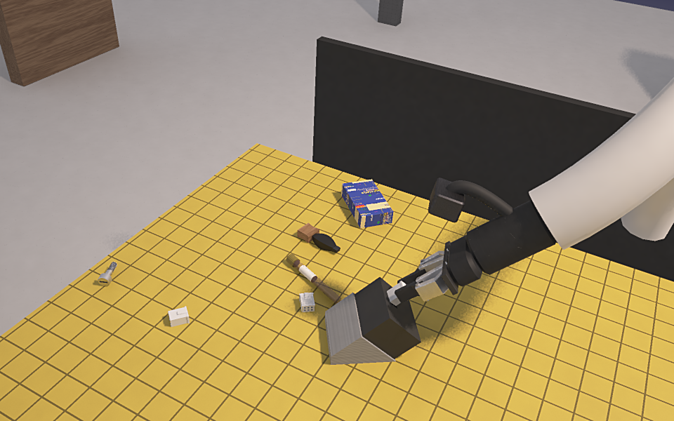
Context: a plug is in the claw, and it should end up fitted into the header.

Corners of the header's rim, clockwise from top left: (388, 293), (394, 298), (397, 308), (391, 303)
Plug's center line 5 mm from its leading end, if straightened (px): (394, 296)
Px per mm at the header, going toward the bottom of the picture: 0.9
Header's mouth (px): (392, 300)
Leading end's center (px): (391, 298)
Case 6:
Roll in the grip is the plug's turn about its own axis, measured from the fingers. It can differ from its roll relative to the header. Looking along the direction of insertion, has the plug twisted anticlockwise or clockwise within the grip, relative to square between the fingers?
anticlockwise
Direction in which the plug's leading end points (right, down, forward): [-0.75, 0.57, 0.33]
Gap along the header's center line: 0.2 mm
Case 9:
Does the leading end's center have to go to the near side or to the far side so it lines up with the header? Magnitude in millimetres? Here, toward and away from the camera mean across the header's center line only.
Unclear from this view: probably between 8.0 mm to the near side and 6.0 mm to the far side. A closer look or another angle would help.
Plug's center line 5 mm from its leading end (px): (394, 296)
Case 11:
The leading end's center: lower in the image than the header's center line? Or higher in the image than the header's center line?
Higher
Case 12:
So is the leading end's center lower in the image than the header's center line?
No
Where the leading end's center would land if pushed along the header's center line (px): (391, 298)
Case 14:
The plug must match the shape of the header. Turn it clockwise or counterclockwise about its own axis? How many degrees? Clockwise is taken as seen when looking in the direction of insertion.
Can't tell exactly from this view: somewhere between 15 degrees clockwise and 18 degrees counterclockwise. A closer look or another angle would help.
